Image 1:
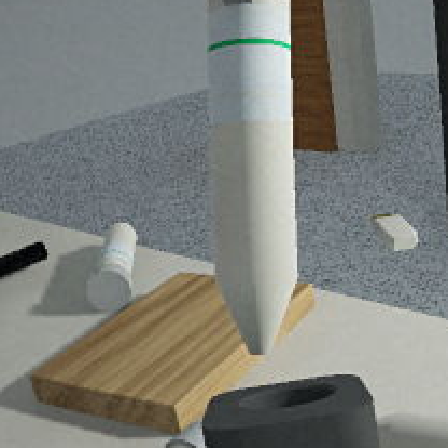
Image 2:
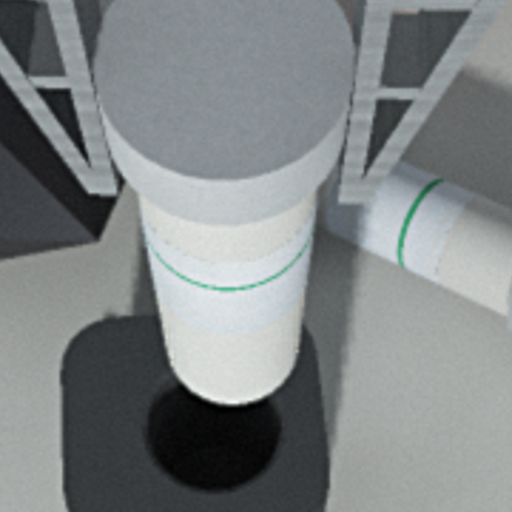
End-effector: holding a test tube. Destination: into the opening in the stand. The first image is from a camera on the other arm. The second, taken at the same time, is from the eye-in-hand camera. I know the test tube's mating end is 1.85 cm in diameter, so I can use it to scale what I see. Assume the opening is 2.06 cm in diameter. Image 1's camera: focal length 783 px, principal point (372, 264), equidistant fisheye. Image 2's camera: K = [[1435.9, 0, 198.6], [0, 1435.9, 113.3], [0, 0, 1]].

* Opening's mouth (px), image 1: (288, 395)
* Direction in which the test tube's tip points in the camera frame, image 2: [0.03, 0.42, 0.91]
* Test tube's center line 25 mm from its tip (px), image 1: (254, 241)
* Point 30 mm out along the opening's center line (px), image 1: (267, 260)
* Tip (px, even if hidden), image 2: (233, 367)
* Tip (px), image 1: (260, 353)
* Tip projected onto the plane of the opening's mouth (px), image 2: (234, 390)
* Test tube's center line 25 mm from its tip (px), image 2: (232, 319)
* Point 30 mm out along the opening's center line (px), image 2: (209, 350)
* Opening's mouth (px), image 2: (214, 421)
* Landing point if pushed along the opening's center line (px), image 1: (266, 395)

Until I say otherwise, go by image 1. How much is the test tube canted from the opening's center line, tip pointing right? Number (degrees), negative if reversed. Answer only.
-5.8

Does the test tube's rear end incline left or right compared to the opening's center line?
Right

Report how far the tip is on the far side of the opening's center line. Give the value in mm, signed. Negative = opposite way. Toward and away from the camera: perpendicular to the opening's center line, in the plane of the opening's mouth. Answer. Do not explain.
3.6

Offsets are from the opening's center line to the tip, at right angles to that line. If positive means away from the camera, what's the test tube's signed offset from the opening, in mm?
+3.6 mm

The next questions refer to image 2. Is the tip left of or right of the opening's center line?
Right
